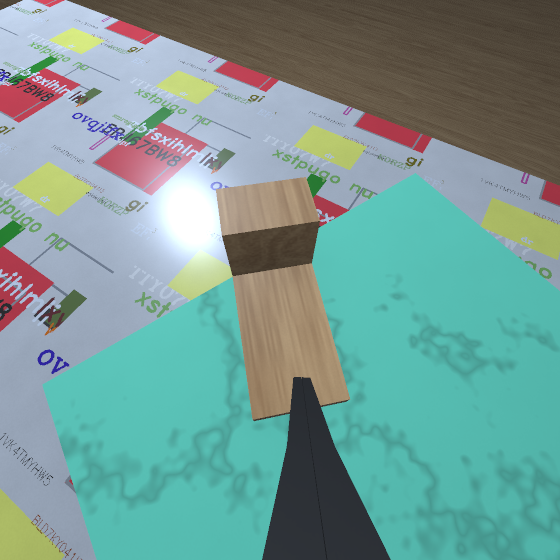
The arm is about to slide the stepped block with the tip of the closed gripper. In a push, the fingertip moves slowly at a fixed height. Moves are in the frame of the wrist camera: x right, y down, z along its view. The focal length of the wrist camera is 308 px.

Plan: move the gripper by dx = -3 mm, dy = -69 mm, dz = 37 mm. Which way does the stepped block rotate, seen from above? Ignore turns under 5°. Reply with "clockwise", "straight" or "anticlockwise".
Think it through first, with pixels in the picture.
The push goes from [301, 381] to [291, 234].
In the picture, it goes mostly up.
The center of mass is at [273, 269]. Projected to the push's height, it's at [273, 258].
The push's line passes right of the center of mass.
Pushing up, right of the center of mass, turns it counterclockwise.
Answer: anticlockwise

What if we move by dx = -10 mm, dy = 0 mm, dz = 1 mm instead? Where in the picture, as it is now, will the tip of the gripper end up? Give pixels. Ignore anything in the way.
[277, 381]

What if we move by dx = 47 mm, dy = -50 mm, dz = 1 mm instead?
[409, 265]
